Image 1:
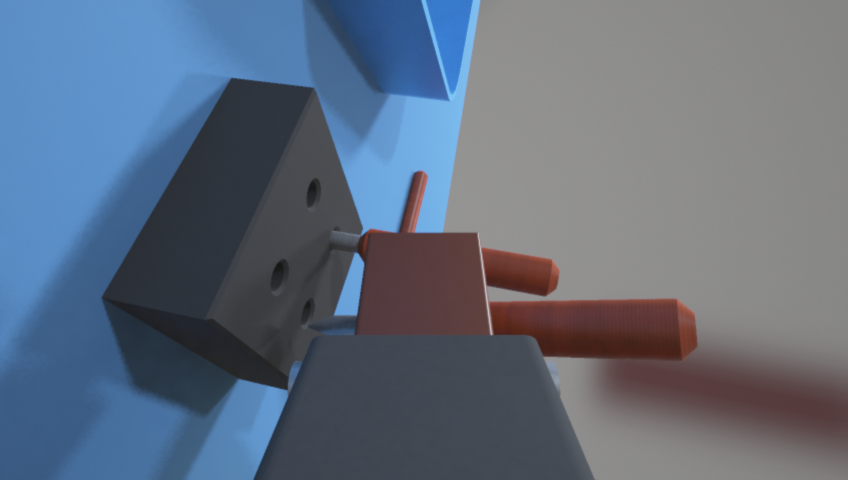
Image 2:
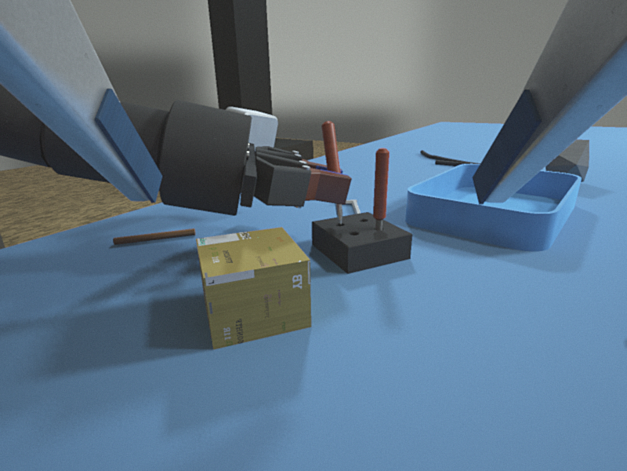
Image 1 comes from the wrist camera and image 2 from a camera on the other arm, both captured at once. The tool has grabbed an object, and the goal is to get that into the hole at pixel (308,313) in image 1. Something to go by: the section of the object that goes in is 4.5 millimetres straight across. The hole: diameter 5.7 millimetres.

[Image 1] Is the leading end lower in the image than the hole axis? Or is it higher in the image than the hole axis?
Lower
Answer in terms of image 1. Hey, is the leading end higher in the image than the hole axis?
No
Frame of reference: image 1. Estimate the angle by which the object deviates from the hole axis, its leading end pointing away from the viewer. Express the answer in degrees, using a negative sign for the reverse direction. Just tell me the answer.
21
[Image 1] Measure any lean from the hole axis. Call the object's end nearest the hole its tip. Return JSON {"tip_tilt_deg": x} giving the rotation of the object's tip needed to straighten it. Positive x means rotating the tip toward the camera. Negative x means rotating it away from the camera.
{"tip_tilt_deg": 21}
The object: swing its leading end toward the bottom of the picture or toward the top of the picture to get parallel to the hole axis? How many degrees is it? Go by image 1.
Up, 9 degrees
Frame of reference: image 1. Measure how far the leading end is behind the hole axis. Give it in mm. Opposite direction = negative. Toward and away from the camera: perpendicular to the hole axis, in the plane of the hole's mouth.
-9.7
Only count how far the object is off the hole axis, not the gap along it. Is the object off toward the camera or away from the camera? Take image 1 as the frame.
toward the camera
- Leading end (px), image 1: (309, 326)
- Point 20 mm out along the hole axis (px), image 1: (393, 331)
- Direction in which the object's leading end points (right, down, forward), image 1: [-0.88, 0.08, 0.46]
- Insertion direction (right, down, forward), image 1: [-0.97, -0.17, 0.17]
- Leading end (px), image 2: (340, 224)
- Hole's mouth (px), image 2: (354, 233)
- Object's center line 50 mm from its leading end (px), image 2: (331, 149)
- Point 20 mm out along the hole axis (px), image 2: (354, 204)
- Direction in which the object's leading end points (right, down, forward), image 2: [0.13, 0.99, 0.00]
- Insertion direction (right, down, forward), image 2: [0.02, 0.93, 0.37]
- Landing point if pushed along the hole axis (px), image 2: (340, 230)
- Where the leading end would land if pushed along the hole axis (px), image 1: (288, 321)
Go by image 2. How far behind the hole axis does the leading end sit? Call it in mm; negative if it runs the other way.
4.9
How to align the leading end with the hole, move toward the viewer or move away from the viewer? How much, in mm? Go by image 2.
Toward, 4.9 mm
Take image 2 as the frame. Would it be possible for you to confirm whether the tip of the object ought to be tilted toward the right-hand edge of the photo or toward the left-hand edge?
It ought to be tilted toward the left-hand edge.
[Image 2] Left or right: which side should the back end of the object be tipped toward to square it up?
Right
